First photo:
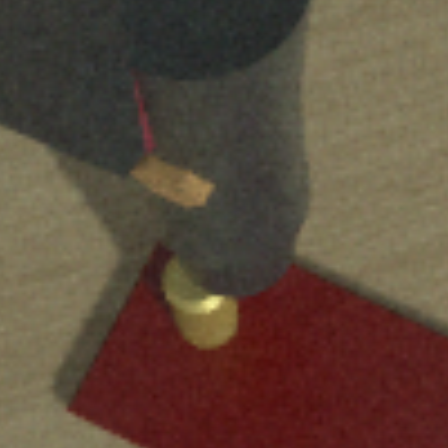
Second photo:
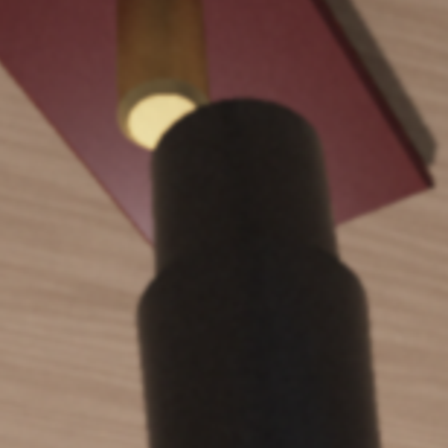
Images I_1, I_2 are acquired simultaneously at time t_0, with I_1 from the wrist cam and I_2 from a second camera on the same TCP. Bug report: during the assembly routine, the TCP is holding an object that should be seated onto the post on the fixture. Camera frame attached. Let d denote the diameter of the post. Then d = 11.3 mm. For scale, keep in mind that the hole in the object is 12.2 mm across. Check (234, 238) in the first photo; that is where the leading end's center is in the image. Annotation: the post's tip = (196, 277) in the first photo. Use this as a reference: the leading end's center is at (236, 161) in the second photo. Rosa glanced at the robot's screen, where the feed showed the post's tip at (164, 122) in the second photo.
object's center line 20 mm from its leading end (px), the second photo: (248, 289)
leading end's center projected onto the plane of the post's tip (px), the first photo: (237, 250)
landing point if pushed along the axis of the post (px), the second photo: (232, 120)
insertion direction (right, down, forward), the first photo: [0.00, 0.31, 0.95]
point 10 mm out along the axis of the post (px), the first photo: (191, 260)
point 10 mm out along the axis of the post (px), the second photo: (167, 179)
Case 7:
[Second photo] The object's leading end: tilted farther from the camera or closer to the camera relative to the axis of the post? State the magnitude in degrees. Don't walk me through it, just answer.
1 degree closer
